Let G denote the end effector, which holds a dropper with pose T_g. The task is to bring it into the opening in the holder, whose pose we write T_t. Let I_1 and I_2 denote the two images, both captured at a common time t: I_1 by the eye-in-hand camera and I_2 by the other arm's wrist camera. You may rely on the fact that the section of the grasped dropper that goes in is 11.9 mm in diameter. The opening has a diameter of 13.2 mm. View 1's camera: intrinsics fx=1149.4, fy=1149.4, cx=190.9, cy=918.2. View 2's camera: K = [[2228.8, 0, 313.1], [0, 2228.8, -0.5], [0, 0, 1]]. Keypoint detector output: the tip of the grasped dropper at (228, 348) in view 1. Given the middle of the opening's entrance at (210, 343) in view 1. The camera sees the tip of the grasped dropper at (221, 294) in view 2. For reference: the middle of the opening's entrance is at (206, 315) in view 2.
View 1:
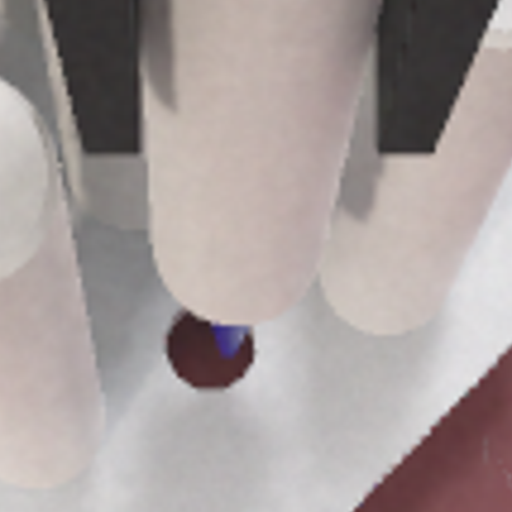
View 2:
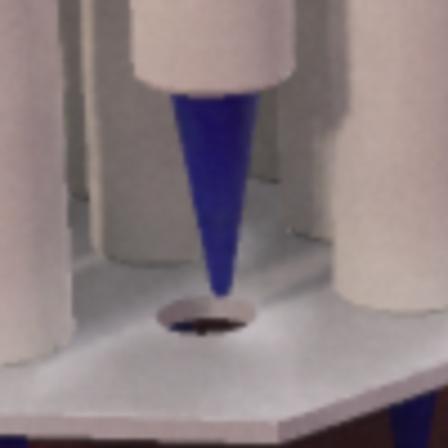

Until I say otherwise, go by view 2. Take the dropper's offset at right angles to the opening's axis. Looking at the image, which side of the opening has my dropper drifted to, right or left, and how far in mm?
Right, 2.0 mm
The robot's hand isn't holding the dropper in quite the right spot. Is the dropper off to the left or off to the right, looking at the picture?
It's off to the right.
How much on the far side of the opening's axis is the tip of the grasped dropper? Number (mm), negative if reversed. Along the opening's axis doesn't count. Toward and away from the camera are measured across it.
-2.6
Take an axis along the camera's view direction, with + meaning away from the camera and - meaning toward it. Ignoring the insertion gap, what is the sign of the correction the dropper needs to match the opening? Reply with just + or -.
+
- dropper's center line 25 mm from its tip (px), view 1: (236, 258)
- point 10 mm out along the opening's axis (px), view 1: (212, 311)
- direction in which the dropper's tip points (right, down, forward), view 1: [0.00, -0.07, 1.00]
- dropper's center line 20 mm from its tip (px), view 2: (216, 143)
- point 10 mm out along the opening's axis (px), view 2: (204, 241)
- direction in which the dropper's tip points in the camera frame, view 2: [0.02, 0.97, 0.24]
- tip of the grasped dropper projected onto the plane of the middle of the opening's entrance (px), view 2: (222, 322)
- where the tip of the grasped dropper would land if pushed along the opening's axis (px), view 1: (227, 359)
